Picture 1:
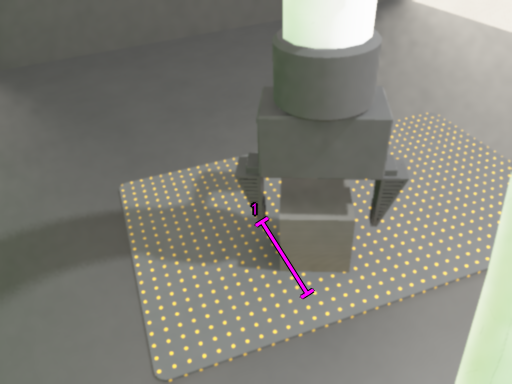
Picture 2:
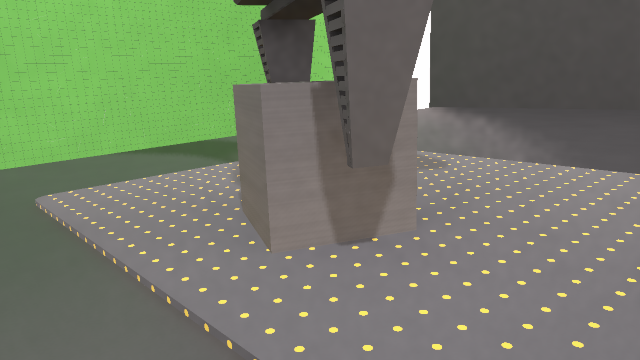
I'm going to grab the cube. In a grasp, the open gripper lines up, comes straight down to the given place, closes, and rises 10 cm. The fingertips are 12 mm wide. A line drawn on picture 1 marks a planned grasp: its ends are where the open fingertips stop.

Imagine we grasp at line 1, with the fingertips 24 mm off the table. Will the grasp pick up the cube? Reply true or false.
false
